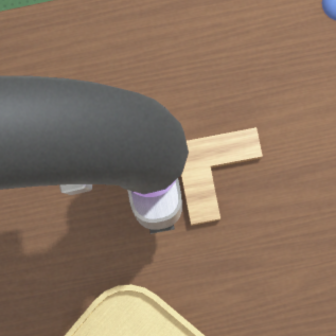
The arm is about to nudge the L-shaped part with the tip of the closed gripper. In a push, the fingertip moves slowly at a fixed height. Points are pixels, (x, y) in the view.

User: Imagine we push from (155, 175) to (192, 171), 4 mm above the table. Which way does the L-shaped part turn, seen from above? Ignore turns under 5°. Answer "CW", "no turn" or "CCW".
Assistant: no turn
